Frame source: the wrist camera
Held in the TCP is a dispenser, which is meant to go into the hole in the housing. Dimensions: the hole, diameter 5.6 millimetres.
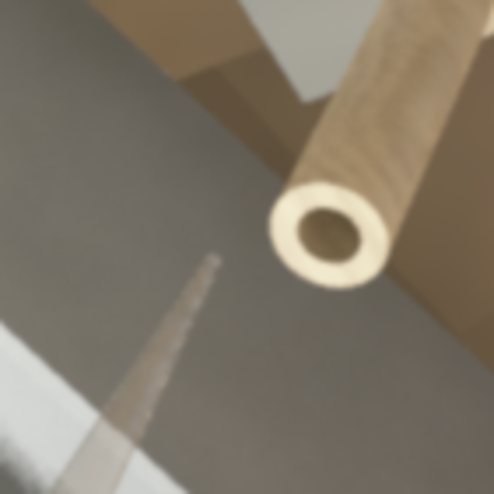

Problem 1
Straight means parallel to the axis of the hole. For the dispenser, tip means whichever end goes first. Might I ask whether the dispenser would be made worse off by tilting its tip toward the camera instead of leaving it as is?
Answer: No
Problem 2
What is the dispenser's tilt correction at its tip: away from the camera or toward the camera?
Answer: The tip needs 3° toward the camera.
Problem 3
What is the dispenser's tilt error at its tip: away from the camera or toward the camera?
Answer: The tip is off by 3° away from the camera.
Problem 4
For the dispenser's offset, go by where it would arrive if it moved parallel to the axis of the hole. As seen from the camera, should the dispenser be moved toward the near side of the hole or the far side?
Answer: far
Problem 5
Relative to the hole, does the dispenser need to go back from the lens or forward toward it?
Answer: Back from the lens, 4 mm.
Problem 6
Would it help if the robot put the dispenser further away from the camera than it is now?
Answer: Yes
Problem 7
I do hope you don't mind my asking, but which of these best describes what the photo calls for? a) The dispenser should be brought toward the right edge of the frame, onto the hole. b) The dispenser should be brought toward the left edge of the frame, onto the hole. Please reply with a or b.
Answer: a
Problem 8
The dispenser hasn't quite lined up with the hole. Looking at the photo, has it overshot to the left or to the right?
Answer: It has overshot to the left.
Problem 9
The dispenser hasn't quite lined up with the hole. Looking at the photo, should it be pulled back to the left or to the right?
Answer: It should be pulled back to the right.
